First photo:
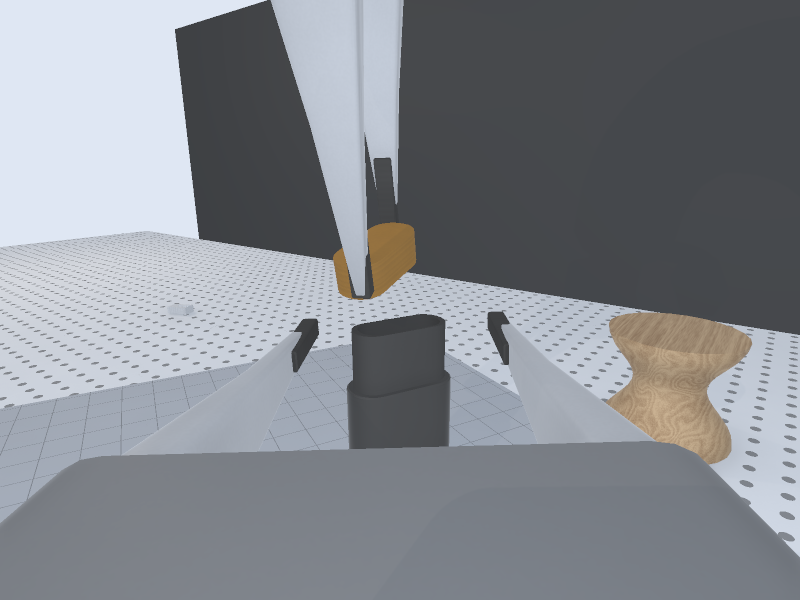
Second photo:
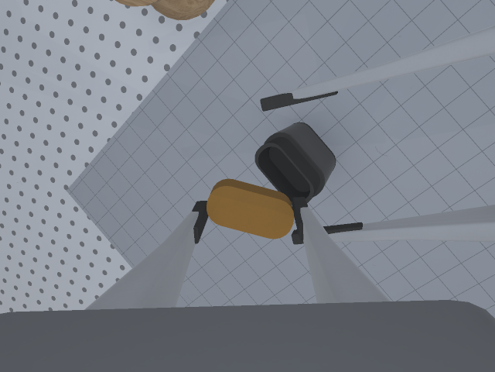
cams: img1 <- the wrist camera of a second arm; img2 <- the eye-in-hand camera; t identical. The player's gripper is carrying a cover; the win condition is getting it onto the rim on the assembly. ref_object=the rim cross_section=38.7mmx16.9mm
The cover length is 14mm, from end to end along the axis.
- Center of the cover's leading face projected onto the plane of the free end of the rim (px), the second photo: x=260, y=195
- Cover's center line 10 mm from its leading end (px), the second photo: x=250, y=210
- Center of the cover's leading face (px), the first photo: x=378, y=274
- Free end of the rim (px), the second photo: x=283, y=174
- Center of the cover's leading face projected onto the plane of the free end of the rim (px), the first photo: x=379, y=313

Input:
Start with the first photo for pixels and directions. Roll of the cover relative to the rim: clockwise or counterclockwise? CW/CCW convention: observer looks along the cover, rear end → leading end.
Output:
Counterclockwise

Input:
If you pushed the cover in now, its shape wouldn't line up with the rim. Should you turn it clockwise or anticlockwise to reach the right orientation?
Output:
Turn it clockwise.

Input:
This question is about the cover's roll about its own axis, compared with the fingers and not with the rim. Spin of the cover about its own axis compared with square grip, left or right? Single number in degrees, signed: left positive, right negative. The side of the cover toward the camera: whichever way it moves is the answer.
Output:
18

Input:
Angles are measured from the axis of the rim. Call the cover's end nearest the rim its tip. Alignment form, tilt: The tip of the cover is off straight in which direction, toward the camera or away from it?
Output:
The tip is off straight by 15° away from the camera.

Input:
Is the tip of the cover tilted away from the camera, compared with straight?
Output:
Yes
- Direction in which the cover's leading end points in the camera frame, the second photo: [0.03, -0.26, 0.97]

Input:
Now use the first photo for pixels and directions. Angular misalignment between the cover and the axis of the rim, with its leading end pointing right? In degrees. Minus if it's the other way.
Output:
5

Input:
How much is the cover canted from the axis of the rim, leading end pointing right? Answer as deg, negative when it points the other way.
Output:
5
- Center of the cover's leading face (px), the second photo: x=251, y=203
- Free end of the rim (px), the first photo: x=399, y=324
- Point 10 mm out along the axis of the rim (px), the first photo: x=399, y=300
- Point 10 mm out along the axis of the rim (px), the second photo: x=279, y=179
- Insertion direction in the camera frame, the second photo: [0.31, -0.25, 0.92]

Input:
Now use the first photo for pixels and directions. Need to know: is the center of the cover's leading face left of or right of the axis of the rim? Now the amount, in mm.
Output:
8.0 mm left

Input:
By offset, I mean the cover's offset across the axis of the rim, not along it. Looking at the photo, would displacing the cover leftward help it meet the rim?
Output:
No

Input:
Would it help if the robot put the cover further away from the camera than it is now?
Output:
No

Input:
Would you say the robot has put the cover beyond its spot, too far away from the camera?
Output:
Yes
